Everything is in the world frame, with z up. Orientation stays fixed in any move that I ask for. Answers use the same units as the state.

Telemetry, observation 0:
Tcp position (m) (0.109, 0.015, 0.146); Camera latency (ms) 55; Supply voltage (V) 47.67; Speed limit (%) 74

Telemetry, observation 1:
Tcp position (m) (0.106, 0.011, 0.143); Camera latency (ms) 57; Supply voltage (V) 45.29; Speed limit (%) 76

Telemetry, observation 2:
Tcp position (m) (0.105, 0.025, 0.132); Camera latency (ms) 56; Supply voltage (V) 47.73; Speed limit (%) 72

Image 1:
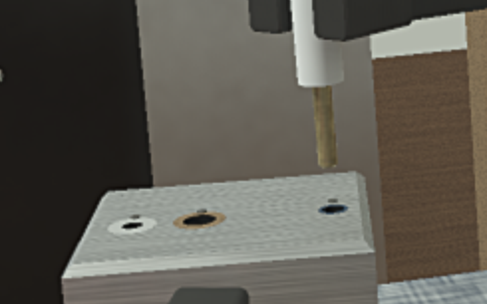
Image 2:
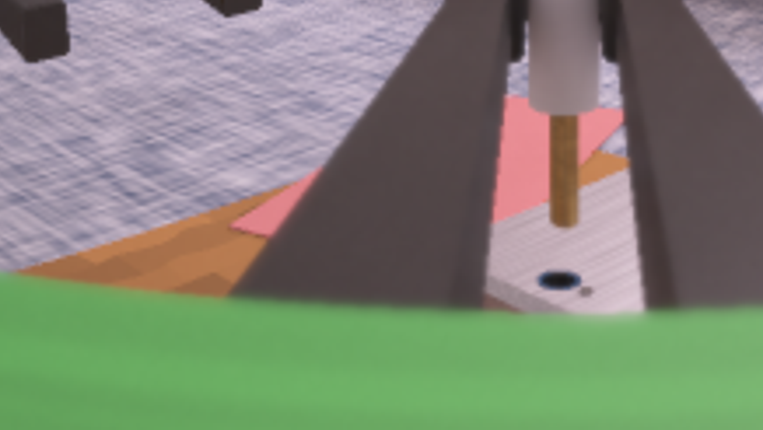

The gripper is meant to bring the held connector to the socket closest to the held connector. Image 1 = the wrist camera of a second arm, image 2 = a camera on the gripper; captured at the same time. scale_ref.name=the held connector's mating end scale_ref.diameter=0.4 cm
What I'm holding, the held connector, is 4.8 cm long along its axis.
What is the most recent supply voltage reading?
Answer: 47.73 V

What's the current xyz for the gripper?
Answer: (0.105, 0.025, 0.132)

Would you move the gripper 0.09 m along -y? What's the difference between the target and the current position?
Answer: (0.000, -0.090, 0.000)
